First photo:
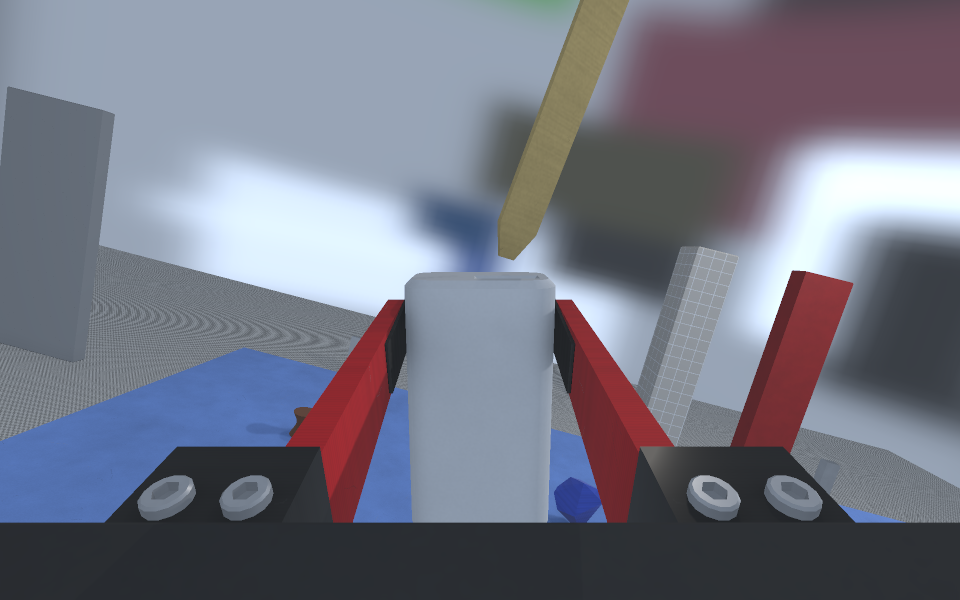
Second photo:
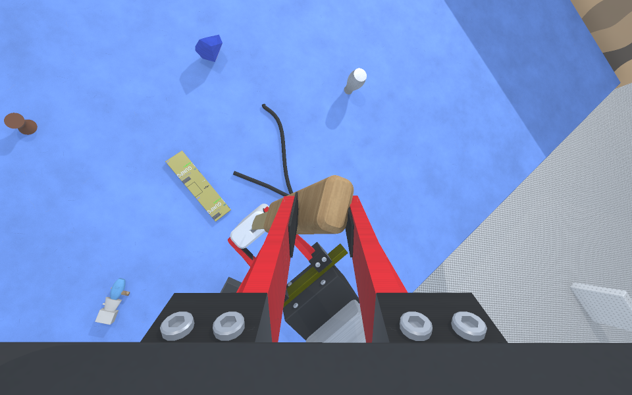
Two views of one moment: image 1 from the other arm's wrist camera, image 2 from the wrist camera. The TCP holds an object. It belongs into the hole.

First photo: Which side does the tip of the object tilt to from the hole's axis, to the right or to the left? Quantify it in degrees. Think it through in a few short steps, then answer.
Tip at (506, 258)
50 mm back along its center line: (582, 59)
If it were straight, that would be at (508, 46)
The difference has a component of 74.5 px to the right
At about 4.27 px/mm, that's 74.5 / 4.27 = 17.4 mm
Its back end leans asin(17.4 / 50) = 20° that way, so its tip points to the left
Final answer: Left, 20°
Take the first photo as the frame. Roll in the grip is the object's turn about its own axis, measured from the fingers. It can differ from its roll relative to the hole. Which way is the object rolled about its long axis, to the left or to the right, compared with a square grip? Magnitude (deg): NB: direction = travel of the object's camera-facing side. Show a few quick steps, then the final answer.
Across its tip, its midline runs from (498, 255) to (512, 260)
Square in the fingers, that would run from (500, 256) to (511, 259)
So it's rolled about 15° to the left
Final answer: Left, 15°
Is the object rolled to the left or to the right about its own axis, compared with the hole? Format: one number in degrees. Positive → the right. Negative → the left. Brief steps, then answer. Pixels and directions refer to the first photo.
Across its tip, its midline runs from (498, 255) to (512, 260)
Matched to the hole, that would run from (497, 254) to (514, 261)
So it's rolled about 32° to the right
Final answer: 32
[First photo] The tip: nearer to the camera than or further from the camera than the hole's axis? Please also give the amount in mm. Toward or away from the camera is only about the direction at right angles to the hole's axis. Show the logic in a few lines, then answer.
The first photo: tip at (506, 258), hole at (506, 276)
The second photo: tip at (253, 223), hole at (257, 227)
Let g be the gap along the axis, d the offset away from the first photo's camera, and s the offset to the right in the first photo
s ≈ -0.2 mm
In the first photo it looks 4.9 mm out along the axis: 0.99 g + 0.13 d = 4.9
In the second photo it looks -5.0 mm across the axis (right is positive): -0.9 d + 0.45 s = -5.0
Solving: g = 4.2 mm, d = 5.5 mm
Final answer: Further, 5.5 mm
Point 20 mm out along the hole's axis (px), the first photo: (507, 193)
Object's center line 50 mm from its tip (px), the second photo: (265, 220)
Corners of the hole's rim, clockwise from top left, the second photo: (250, 230), (262, 220), (264, 223), (252, 233)
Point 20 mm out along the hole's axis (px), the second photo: (255, 231)
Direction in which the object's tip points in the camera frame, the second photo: [-0.39, 0.13, 0.91]
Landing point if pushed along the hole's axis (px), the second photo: (253, 222)
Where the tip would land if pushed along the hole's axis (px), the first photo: (505, 274)
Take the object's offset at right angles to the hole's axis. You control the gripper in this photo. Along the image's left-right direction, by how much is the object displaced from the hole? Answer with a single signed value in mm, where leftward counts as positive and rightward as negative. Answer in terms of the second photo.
+3.4 mm
